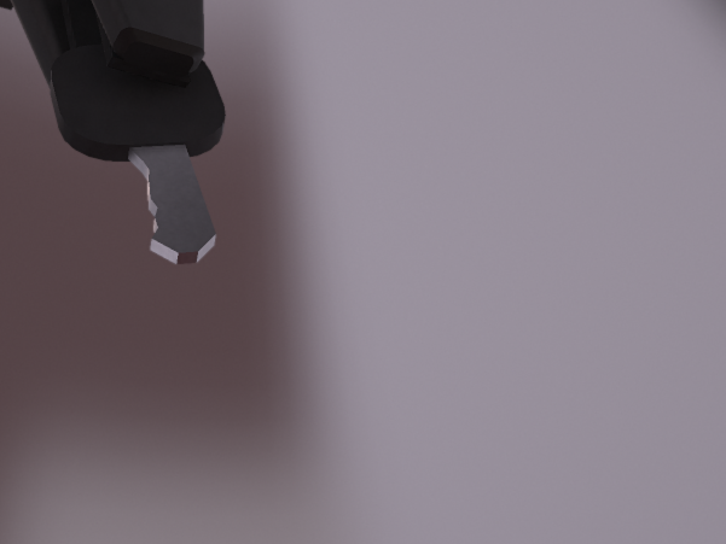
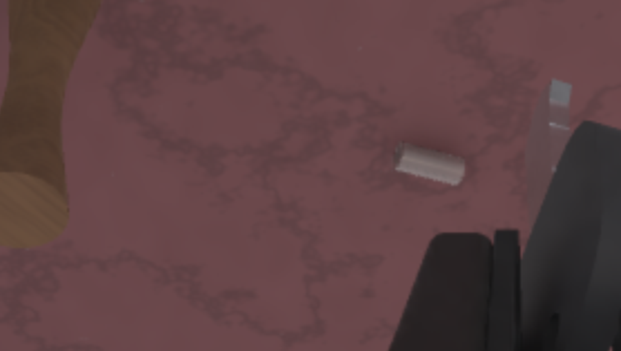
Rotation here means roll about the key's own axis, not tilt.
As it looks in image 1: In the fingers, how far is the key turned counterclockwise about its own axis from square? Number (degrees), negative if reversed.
19
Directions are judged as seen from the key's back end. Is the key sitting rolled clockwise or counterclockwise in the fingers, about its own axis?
Clockwise
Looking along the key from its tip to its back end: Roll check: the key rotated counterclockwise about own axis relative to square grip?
Yes
